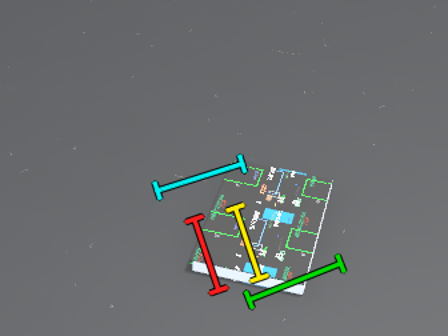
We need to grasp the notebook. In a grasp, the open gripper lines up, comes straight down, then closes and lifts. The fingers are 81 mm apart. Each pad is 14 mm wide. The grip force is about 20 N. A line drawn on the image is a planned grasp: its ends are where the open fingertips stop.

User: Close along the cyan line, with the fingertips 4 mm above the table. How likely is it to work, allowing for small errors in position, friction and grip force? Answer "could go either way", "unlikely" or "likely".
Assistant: unlikely
